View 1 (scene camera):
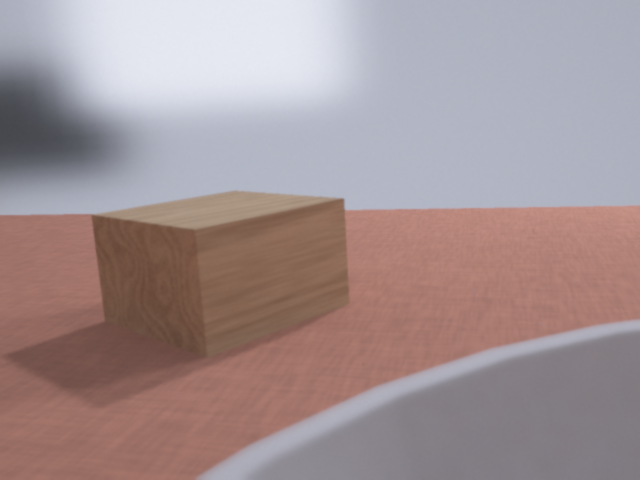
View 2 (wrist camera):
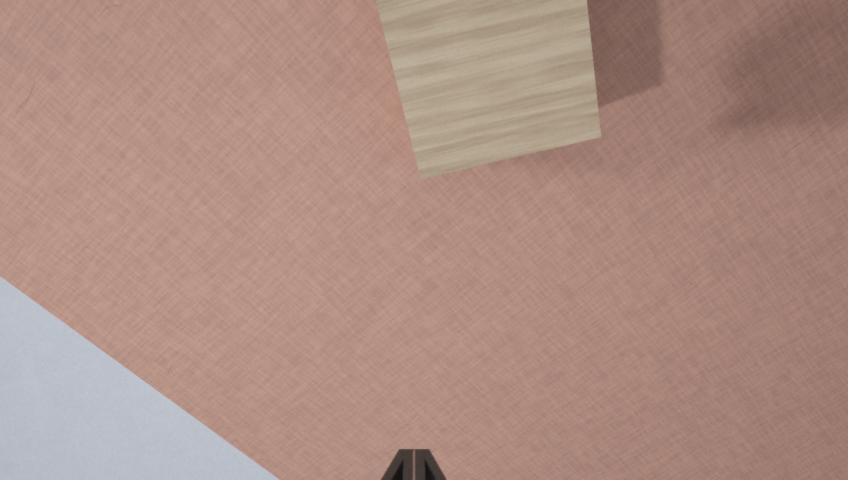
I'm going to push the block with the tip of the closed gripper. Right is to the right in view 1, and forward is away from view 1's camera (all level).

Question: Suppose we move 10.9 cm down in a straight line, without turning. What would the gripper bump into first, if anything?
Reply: Nothing
